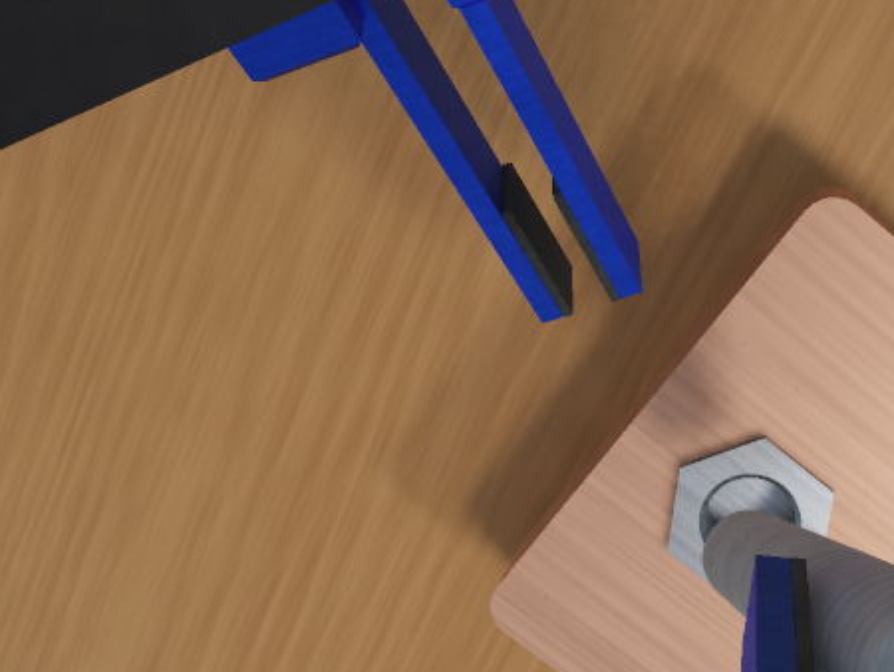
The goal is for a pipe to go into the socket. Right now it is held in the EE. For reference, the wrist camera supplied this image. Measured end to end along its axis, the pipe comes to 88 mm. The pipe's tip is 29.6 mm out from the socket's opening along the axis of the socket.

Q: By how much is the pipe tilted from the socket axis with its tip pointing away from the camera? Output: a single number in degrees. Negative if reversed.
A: +15
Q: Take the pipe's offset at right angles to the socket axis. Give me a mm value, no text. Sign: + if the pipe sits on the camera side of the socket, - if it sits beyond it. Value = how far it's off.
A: 5.4
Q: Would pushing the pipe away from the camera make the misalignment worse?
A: No
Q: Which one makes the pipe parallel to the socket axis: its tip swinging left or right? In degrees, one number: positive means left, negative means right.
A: -10
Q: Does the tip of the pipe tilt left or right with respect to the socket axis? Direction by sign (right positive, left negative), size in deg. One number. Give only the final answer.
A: -10
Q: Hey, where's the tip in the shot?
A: (749, 557)
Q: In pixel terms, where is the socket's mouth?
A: (750, 522)
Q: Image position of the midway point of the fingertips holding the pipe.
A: (875, 612)
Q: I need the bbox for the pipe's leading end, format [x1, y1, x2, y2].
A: [702, 509, 795, 603]
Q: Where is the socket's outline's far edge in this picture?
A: (747, 565)
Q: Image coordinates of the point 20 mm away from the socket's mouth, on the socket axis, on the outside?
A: (746, 567)
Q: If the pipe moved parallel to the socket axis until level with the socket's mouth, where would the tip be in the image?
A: (753, 491)
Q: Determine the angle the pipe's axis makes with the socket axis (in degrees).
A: 18°
